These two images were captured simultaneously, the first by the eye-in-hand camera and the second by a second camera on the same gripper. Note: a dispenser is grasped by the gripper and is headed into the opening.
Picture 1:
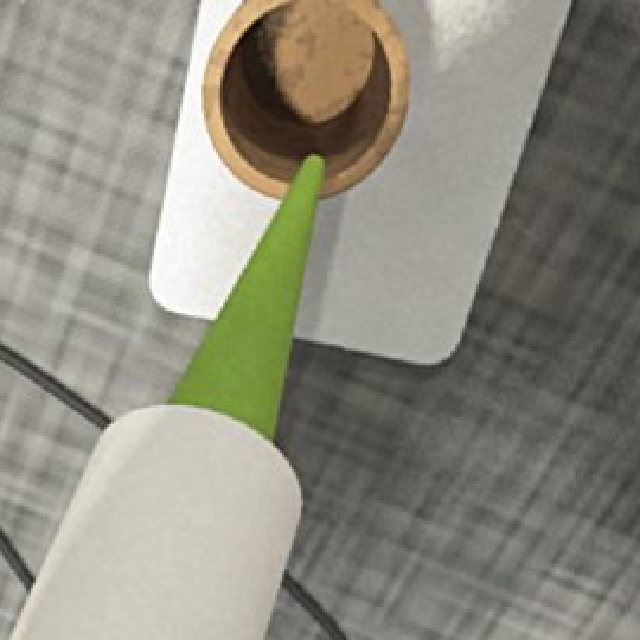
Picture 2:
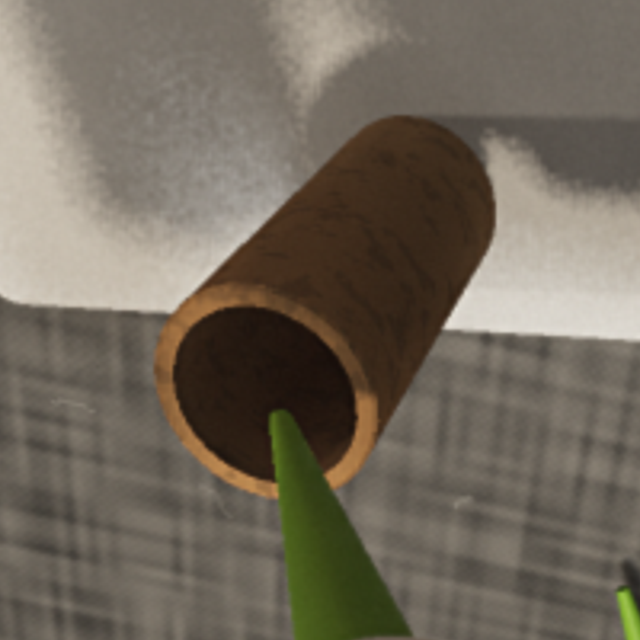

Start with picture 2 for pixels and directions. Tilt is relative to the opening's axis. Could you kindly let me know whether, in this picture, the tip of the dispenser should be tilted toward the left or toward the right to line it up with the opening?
The tip should be tilted toward the right.
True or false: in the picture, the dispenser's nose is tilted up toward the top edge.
True
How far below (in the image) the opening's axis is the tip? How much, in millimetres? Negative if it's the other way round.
-2.1
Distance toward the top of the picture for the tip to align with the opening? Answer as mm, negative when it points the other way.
-2.1
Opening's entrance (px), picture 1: (304, 94)
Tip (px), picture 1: (314, 165)
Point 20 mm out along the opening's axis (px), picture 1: (303, 122)
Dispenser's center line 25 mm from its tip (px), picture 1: (255, 324)
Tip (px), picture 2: (281, 420)
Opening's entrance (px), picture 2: (265, 398)
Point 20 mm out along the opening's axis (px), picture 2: (196, 487)
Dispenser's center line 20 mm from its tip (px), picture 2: (320, 539)
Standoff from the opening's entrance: 10.3 mm
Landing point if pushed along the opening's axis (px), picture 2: (312, 378)
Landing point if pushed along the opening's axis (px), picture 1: (314, 148)
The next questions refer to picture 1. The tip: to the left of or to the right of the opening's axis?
Right
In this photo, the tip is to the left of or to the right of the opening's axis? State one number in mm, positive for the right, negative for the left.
+1.4
